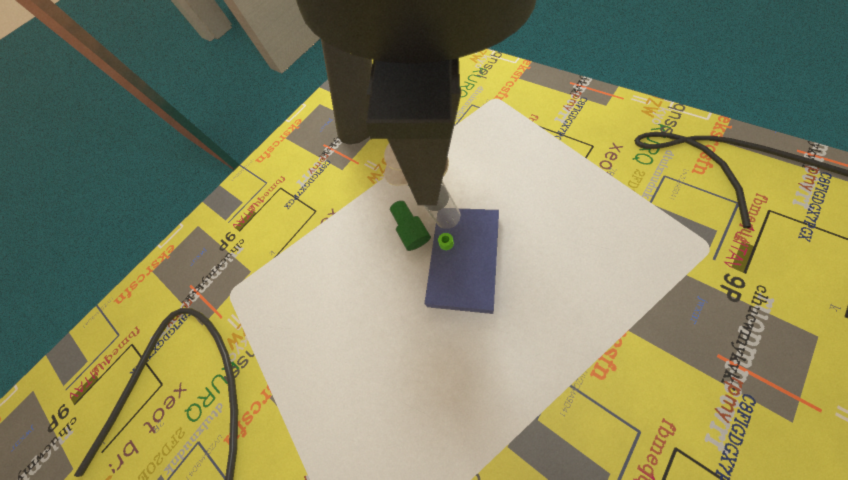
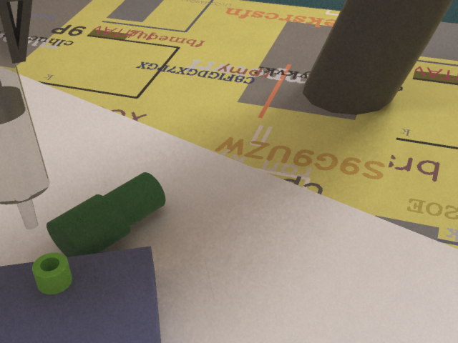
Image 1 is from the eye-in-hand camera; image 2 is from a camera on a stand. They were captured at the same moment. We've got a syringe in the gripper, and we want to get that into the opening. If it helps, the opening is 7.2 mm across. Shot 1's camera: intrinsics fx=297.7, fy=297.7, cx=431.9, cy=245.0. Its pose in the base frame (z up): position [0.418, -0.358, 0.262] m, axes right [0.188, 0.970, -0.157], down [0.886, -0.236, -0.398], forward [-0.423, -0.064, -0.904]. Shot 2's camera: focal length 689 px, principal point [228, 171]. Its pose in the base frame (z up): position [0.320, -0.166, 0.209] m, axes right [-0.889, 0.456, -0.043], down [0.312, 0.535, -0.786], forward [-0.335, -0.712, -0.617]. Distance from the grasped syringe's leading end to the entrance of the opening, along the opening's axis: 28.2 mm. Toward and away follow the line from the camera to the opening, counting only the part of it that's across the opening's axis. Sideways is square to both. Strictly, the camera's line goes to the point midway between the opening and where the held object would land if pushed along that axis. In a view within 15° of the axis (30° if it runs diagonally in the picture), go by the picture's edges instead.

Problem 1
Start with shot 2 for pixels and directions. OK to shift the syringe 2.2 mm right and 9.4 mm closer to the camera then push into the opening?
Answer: Not yet. That move goes the wrong way. Swing the syringe's top 10.4° closer to the camera, pivoting on its tip. Shift the syringe 2.2 mm right and 9.4 mm farther from the camera. Then slide it straight in.
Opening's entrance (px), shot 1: [445, 239]
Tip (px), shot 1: [453, 224]
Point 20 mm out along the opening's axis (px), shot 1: [442, 229]
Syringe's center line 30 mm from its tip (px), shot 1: [441, 207]
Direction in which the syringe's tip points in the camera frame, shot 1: [0.33, 0.35, 0.88]
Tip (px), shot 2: [31, 226]
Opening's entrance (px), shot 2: [49, 264]
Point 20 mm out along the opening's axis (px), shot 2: [38, 225]
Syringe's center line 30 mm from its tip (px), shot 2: [7, 147]
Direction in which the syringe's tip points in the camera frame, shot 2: [0.12, 0.87, 0.48]
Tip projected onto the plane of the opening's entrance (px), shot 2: [48, 282]
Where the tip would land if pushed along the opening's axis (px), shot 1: [456, 239]

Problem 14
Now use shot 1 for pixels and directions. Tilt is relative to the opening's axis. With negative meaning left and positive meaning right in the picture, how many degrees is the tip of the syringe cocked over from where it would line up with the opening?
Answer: 10.4°

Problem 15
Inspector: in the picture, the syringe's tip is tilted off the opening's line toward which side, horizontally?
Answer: Right
